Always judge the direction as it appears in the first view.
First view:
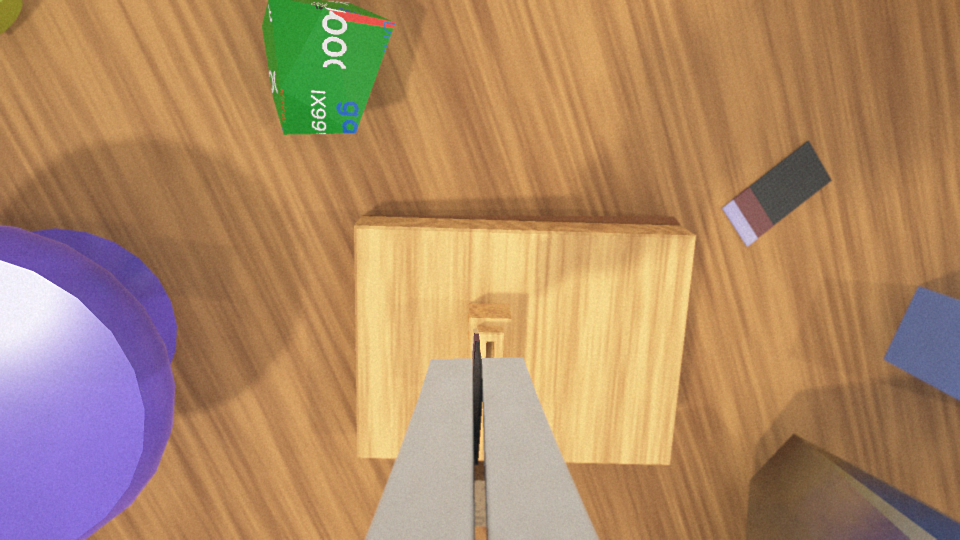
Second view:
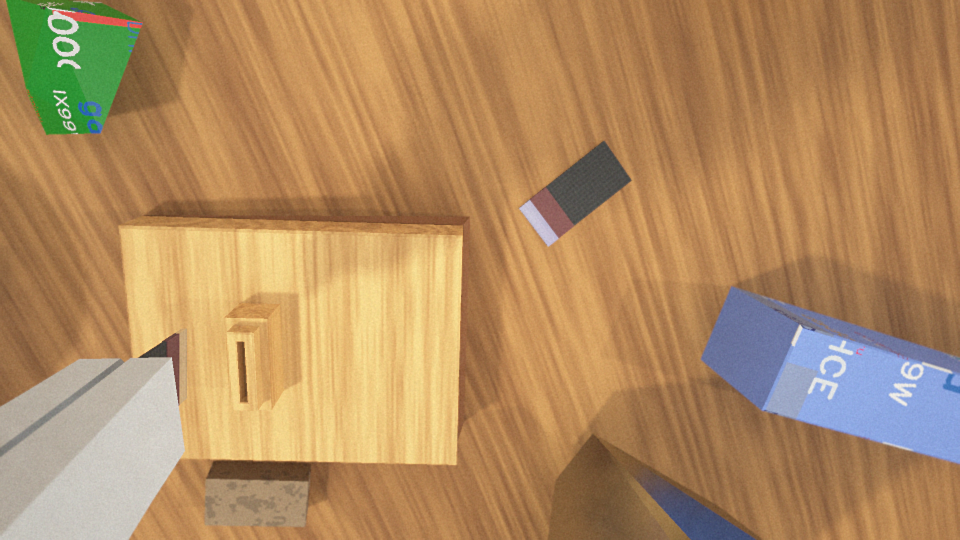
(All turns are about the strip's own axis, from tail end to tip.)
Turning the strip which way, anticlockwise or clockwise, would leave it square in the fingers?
anticlockwise
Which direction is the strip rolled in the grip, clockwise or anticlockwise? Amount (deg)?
clockwise, 5.0 deg
